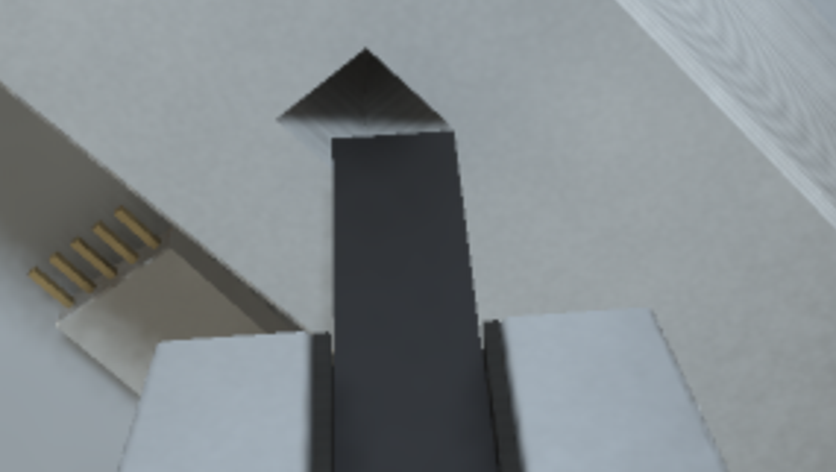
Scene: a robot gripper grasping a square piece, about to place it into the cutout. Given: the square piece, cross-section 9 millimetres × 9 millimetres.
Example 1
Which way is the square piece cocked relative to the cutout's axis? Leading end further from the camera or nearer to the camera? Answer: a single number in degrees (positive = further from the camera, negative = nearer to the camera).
2.6

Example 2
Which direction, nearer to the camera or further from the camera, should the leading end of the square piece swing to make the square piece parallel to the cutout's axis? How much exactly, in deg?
nearer, 2.6°

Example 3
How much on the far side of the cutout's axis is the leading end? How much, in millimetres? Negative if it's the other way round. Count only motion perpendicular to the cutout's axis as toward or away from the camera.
3.0

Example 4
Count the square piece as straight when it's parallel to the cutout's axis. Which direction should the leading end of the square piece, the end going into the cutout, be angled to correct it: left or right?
right
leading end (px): (396, 185)
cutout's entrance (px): (363, 123)
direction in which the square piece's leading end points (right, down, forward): [-0.07, -0.53, 0.84]
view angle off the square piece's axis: 32.8°
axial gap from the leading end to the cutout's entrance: 3.9 mm
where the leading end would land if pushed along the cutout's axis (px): (397, 156)
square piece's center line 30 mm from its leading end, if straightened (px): (392, 469)
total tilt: 3.6°
